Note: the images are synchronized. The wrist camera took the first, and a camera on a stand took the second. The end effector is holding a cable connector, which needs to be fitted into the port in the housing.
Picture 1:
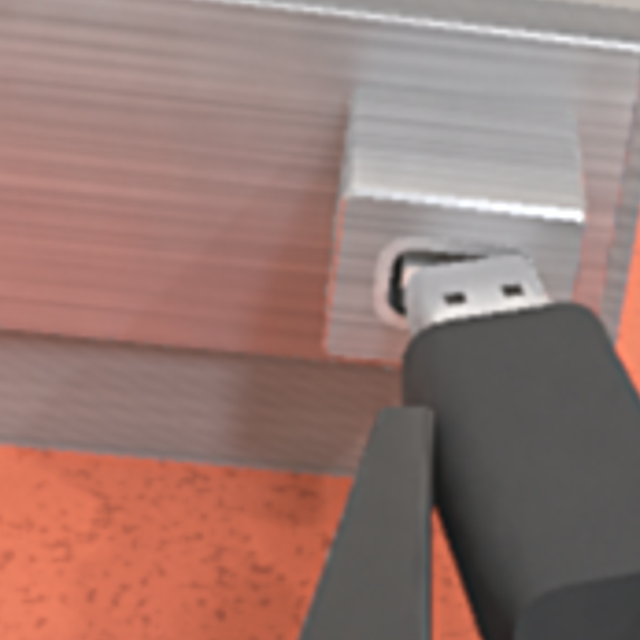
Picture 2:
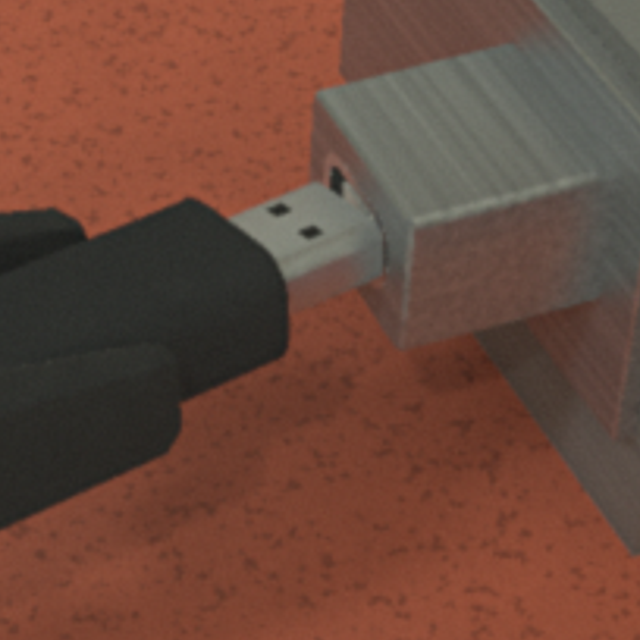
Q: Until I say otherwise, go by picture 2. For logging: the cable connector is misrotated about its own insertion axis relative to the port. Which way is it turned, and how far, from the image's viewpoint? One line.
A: counterclockwise 9.1 degrees
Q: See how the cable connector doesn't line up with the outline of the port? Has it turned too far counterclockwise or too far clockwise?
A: counterclockwise
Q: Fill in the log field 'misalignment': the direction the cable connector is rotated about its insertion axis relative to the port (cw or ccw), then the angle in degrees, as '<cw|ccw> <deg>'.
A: ccw 9.1
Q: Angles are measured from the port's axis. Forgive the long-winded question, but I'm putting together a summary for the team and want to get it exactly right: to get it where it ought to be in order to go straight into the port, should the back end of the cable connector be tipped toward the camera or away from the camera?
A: Away
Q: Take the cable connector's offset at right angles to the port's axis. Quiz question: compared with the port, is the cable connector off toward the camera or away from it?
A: Toward it
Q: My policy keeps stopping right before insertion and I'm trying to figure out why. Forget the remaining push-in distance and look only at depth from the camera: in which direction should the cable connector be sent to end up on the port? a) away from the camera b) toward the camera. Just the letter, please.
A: a
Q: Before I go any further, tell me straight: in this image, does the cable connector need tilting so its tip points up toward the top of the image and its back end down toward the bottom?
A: No
